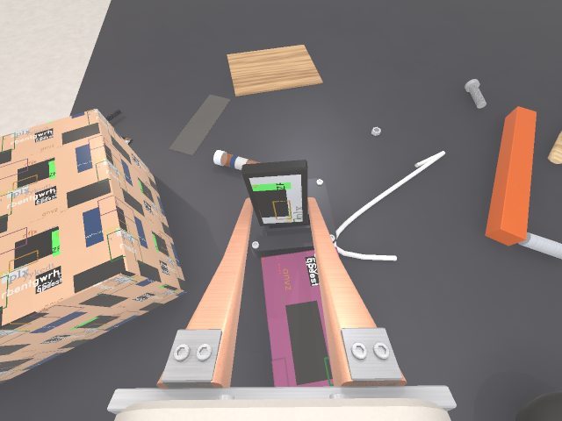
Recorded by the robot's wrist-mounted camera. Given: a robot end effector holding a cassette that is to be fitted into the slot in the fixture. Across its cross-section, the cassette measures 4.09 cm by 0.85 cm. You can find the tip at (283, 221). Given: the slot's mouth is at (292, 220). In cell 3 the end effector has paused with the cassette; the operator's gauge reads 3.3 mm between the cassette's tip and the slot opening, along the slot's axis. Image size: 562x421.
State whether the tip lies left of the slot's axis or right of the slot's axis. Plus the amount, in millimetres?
left, 7.8 mm
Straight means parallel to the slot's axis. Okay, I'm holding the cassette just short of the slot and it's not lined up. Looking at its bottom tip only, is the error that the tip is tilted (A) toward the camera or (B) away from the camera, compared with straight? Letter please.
A
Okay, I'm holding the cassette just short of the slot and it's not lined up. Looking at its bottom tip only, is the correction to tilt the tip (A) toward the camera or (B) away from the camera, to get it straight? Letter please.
B
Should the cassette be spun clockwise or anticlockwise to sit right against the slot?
anticlockwise
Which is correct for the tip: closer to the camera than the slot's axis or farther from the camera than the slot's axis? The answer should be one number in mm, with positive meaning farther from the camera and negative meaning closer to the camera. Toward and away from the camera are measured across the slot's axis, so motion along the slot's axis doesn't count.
-2.5
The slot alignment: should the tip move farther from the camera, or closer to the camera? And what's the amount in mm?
farther, 2.5 mm
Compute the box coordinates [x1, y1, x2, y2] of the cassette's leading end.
[260, 217, 306, 225]
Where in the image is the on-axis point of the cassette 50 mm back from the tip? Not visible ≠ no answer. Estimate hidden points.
(276, 181)
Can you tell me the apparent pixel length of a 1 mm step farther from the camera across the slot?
1.0
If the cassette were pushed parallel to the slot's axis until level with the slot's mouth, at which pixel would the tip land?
(283, 222)
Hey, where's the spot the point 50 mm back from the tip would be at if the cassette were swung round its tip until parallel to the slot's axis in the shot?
(283, 189)
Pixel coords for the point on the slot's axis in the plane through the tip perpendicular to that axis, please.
(292, 219)
